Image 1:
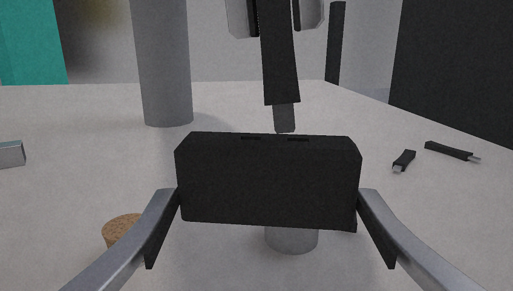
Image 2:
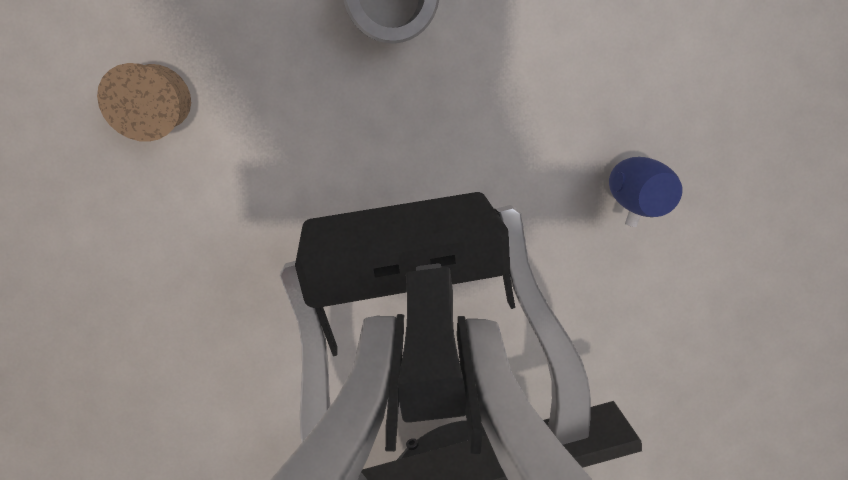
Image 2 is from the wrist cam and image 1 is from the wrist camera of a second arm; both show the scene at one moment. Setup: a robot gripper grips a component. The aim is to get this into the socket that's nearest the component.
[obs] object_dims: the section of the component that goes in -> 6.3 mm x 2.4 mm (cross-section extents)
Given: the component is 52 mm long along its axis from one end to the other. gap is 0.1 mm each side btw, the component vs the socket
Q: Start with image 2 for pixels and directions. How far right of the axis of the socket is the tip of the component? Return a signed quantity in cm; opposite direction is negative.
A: -0.39

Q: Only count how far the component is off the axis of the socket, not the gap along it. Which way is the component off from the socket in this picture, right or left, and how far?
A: Left, 3.9 mm

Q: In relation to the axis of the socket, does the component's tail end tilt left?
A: yes

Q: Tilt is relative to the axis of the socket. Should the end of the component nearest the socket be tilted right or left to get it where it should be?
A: left

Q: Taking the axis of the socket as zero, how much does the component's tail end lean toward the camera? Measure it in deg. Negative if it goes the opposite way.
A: +7

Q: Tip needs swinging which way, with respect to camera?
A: Toward the camera.

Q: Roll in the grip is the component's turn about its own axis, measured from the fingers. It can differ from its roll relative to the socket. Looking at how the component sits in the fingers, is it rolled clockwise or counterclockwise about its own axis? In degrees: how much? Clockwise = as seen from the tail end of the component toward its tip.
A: counterclockwise, 10 deg
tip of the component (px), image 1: (285, 132)
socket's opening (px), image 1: (298, 139)
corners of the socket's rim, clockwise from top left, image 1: (287, 137), (308, 138), (309, 141), (287, 141)
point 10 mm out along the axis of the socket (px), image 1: (299, 107)
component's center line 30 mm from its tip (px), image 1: (275, 27)
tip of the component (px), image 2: (429, 268)
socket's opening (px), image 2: (443, 261)
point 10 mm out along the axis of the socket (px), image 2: (450, 280)
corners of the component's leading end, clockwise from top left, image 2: (418, 265), (438, 263), (439, 270), (419, 273)
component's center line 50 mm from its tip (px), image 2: (432, 391)
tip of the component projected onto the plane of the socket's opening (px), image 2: (427, 263)
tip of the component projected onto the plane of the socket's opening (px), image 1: (285, 139)
